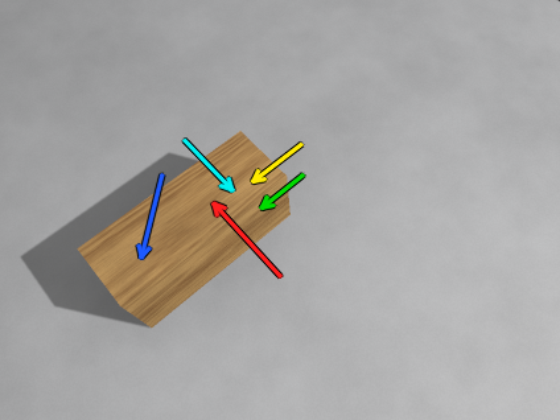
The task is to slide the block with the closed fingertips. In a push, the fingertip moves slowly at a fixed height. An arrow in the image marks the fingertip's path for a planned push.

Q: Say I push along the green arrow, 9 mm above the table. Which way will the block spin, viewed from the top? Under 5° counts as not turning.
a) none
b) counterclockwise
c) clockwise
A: a
